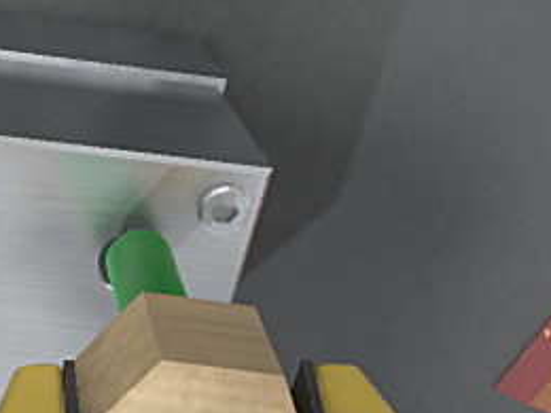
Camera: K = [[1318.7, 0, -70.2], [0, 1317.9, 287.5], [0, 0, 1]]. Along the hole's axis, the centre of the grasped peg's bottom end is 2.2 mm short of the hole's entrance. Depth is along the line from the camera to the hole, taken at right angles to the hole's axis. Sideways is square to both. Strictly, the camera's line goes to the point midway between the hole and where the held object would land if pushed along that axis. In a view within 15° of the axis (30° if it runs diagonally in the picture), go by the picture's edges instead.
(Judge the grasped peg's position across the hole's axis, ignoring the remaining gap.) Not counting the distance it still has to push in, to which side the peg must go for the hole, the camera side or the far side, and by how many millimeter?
To the far side, 1.9 mm.

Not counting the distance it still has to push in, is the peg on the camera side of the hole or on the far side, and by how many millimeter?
On the camera side, 1.9 mm.

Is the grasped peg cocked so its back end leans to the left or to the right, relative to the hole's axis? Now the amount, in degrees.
Left, 3 degrees
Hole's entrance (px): x=133, y=262
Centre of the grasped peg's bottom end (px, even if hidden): x=138, y=256
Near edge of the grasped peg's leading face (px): x=129, y=234
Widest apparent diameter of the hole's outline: 70 px
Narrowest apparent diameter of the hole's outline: 60 px
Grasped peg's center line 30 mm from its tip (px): x=176, y=387
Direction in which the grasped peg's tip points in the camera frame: [0.00, -0.49, 0.87]
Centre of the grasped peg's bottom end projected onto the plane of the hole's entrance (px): x=134, y=248
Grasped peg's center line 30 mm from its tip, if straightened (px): x=191, y=386
